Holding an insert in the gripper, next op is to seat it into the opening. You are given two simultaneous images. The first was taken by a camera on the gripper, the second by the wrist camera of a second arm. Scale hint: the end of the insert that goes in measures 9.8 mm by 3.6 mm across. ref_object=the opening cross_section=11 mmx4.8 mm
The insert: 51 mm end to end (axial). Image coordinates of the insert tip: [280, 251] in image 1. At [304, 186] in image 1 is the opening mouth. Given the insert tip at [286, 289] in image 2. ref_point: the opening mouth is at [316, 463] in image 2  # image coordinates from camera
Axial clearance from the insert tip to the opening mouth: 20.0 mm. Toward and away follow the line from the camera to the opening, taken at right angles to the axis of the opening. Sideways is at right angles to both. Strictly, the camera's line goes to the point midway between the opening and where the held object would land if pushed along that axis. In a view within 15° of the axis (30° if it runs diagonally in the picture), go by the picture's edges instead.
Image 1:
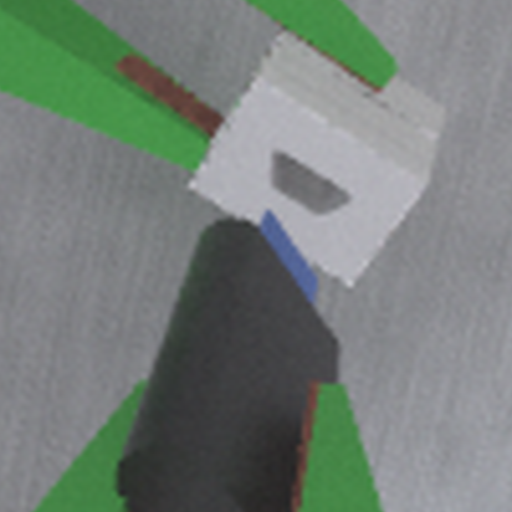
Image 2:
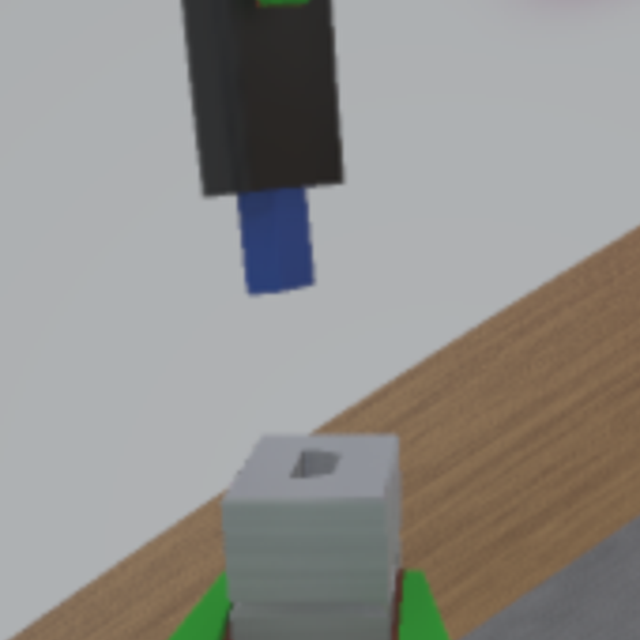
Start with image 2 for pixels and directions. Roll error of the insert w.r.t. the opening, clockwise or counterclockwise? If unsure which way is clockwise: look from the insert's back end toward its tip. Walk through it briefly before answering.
Across its tip, its midline runs from [273, 290] to [299, 288]
Matched to the opening, that would run from [270, 291] to [302, 287]
So it's rolled about 27° clockwise
So: Clockwise
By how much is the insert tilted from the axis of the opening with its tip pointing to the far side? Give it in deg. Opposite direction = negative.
-4
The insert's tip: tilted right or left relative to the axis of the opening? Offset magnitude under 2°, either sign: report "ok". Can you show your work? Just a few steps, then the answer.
Tip at [286, 289]
20 mm back along its center line: [269, 107]
If it were straight, that would be at [281, 105]
The difference has a component of 13.1 px left
At about 9.44 px/mm, that's 13.1 / 9.44 = 1.4 mm
Its back end leans asin(1.4 / 20) = 4° that way, so its tip points right
So: Right
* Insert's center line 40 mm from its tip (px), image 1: [235, 472]
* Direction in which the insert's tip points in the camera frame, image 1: [-0.01, -0.52, 0.85]
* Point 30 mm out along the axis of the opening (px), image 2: [308, 197]
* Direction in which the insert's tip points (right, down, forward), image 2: [0.08, 0.94, 0.33]
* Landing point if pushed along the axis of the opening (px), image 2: [293, 464]
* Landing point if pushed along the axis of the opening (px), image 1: [313, 168]
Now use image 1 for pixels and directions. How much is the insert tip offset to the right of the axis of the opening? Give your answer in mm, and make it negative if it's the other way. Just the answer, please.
+0.2
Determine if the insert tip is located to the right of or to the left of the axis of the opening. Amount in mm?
Right, 0.2 mm
